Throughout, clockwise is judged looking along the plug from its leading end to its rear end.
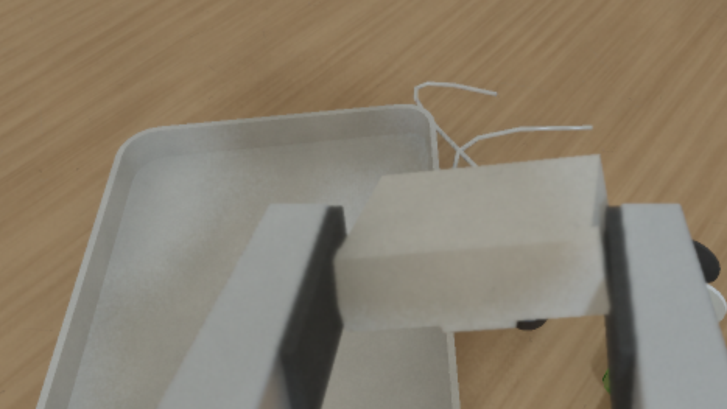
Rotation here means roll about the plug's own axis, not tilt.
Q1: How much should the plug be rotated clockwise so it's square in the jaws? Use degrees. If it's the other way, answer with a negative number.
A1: -10
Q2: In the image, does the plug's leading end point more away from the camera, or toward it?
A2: away
